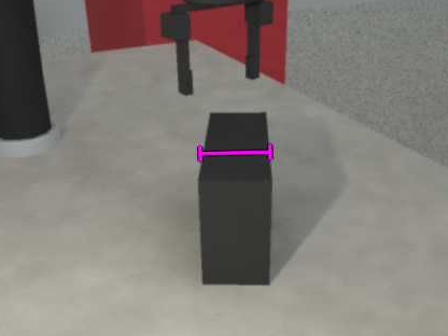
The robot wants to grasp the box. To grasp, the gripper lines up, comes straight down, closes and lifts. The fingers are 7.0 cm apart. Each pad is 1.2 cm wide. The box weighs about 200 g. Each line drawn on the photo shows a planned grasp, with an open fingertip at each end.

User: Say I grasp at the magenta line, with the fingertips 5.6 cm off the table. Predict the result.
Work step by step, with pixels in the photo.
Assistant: Open fingertips: (200, 153) and (270, 151)
Way in: clear.
The fingers overlap it by 3.9 cm from their tips.
Width at the pads: 5.5 cm
Once gripped, the pads press on it head-on.
Weight: about 200 g
Center of mass: (237, 190), 6.7 cm horizontally from the middle of where it's gripped
The pads can hold that.
Answer: It's held firmly, and lifts cleanly.
